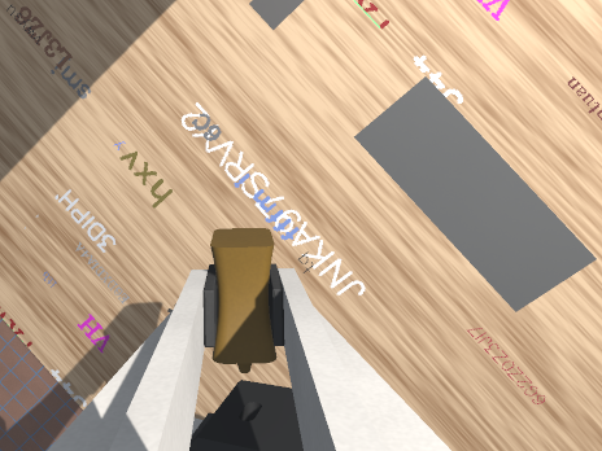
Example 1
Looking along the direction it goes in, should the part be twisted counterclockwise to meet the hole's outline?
No.
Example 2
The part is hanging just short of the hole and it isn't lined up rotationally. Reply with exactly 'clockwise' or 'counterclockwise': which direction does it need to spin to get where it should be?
clockwise
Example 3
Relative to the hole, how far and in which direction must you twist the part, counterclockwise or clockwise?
Twist it 21° clockwise.
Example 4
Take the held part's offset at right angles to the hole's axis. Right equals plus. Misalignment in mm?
-1.3 mm
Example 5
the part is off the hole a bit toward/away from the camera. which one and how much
toward, 1.6 mm
